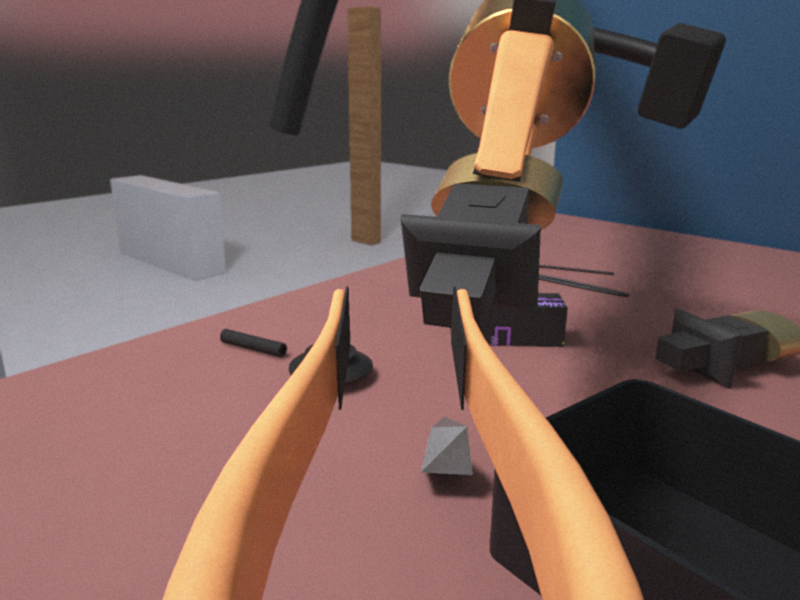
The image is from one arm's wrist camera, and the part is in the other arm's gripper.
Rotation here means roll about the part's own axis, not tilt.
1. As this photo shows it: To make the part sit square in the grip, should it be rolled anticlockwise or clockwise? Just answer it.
Clockwise
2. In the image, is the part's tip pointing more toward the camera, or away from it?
Toward
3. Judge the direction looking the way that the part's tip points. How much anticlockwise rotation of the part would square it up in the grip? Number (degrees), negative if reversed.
9
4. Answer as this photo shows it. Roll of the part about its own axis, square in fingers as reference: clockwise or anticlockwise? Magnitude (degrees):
Anticlockwise, 9 degrees
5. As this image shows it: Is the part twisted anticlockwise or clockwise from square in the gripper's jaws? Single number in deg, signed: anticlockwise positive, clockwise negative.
9
